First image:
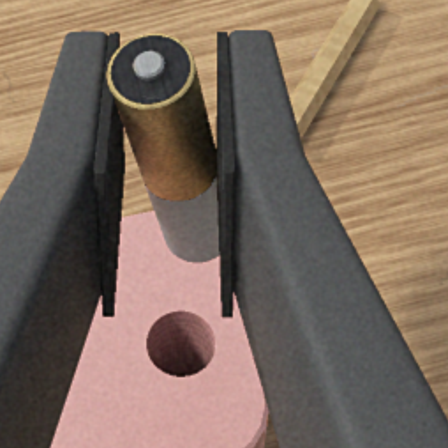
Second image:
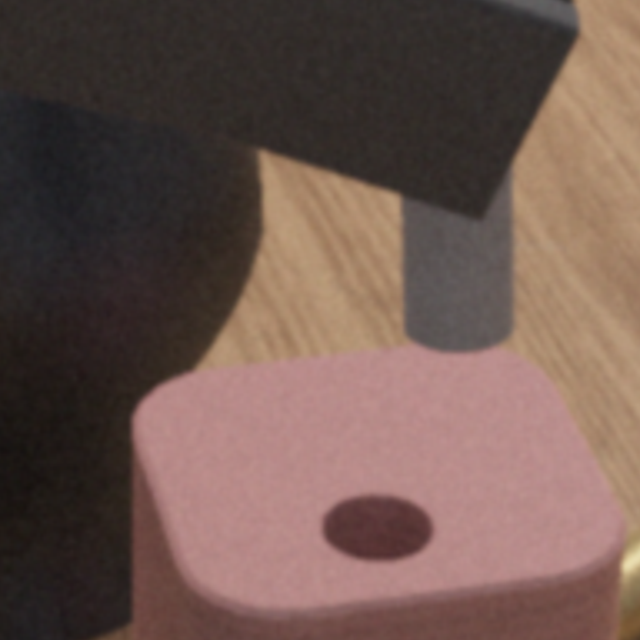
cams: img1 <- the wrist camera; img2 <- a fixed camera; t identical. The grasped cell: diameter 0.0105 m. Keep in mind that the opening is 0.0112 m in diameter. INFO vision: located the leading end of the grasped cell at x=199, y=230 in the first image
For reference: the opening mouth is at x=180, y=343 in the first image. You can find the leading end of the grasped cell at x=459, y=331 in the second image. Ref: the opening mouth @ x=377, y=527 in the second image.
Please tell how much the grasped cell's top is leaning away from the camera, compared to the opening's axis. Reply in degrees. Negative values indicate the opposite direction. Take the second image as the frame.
7
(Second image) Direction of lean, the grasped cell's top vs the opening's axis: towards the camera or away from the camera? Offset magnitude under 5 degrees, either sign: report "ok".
away
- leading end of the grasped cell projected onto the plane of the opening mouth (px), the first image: x=198, y=304
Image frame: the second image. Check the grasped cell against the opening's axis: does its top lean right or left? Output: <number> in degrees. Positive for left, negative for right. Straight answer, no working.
4
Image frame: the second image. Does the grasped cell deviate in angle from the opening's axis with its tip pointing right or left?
right
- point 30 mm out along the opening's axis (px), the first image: x=178, y=256
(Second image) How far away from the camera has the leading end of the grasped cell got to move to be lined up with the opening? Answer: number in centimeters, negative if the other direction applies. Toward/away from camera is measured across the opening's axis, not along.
0.25
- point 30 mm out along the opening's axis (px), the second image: x=389, y=270
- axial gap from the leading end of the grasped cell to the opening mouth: 2.52 cm
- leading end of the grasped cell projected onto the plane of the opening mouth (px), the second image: x=446, y=546
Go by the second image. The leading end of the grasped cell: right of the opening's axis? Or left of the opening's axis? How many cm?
right, 0.69 cm
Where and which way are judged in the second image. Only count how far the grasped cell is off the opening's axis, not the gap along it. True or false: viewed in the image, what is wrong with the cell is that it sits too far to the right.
True
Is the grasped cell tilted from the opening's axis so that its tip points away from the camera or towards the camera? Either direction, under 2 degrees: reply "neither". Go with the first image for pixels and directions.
away
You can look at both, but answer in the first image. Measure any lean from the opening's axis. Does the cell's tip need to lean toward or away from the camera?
It needs to lean toward the camera.
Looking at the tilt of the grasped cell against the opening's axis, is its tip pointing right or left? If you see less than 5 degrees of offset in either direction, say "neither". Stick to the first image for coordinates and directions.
right
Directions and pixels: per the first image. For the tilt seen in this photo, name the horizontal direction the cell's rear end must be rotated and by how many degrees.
Right, 8°
